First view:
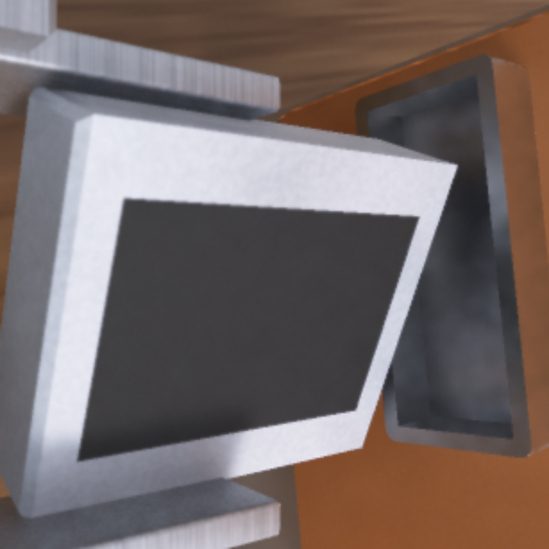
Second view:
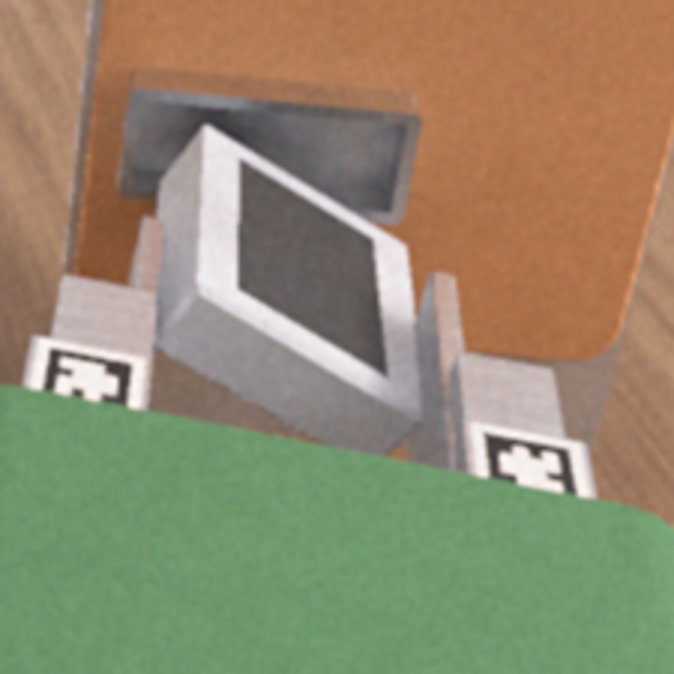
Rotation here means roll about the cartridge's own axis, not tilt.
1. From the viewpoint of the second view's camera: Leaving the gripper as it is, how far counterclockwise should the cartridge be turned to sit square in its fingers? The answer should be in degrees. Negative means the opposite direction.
+23
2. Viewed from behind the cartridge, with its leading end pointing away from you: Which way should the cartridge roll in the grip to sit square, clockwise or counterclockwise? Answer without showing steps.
counterclockwise
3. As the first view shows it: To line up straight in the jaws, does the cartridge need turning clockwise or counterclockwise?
counterclockwise
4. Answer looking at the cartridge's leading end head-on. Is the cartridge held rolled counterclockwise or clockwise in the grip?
counterclockwise
